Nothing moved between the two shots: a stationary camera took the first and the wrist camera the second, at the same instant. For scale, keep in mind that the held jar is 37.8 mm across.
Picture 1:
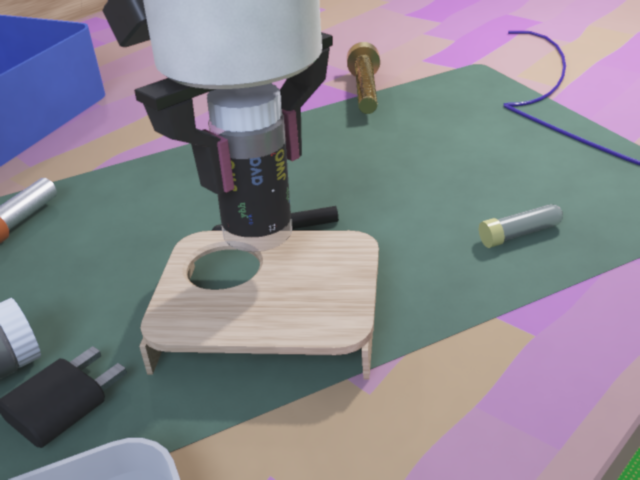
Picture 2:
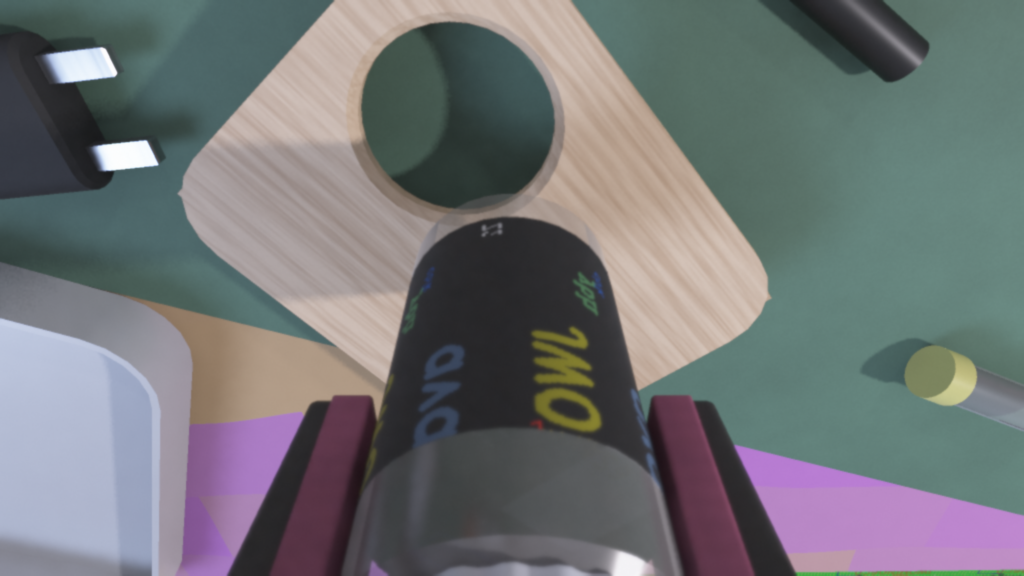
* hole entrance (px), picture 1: (222, 264)
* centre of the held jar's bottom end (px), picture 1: (257, 234)
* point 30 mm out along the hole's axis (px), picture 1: (214, 220)
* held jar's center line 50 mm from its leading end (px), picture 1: (249, 153)
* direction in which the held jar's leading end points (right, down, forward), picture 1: [0.04, 0.83, 0.55]
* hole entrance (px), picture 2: (455, 130)
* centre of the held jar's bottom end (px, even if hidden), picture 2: (510, 274)
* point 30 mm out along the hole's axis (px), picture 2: (435, 192)
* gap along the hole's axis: 23.5 mm
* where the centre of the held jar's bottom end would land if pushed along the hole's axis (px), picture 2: (514, 218)
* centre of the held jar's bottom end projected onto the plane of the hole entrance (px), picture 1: (262, 269)
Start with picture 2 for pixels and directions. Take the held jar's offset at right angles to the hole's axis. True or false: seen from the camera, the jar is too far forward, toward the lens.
False
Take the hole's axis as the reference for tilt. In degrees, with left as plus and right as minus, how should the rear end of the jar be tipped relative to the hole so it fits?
+2°
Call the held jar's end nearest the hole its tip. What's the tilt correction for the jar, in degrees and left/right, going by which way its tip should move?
2° right
